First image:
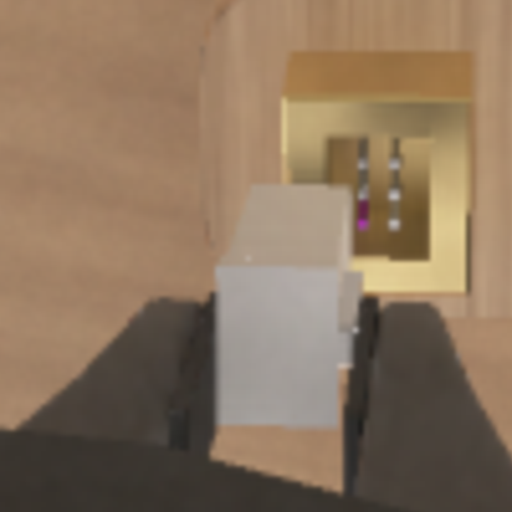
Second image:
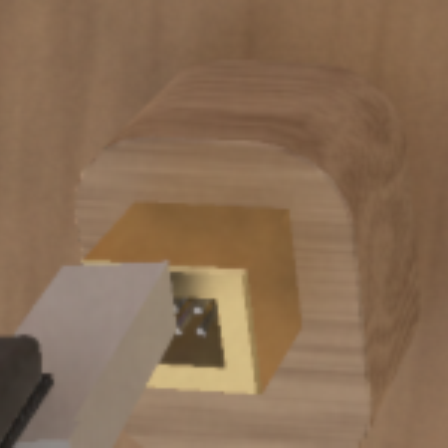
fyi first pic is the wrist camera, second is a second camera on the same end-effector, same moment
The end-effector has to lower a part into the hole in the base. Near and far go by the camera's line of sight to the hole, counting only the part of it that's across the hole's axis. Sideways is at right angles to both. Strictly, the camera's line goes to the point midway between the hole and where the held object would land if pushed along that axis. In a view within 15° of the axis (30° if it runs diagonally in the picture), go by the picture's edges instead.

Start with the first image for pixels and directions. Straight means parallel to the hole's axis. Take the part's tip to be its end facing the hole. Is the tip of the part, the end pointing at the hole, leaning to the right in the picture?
Yes
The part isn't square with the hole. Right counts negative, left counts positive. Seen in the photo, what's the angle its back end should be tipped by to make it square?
-2°
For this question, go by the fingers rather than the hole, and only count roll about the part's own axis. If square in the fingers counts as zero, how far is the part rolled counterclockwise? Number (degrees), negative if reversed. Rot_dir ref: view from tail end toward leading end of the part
0
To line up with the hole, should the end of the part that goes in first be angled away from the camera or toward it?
toward
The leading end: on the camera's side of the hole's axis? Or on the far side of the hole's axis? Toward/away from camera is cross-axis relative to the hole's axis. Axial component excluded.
far side
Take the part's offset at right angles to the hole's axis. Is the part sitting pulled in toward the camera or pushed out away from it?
Pushed out away from the camera, 3.5 mm.
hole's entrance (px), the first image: (377, 199)
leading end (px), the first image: (302, 245)
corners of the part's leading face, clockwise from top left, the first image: (252, 183), (351, 184), (351, 306), (253, 304)
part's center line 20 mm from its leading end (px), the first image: (280, 335)
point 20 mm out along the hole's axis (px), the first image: (369, 320)
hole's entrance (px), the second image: (170, 331)
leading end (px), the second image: (122, 295)
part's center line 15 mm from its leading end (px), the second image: (46, 415)
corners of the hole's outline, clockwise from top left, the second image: (115, 293), (216, 298), (225, 368), (125, 362)
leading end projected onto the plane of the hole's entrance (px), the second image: (135, 279)
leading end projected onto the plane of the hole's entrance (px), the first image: (303, 232)
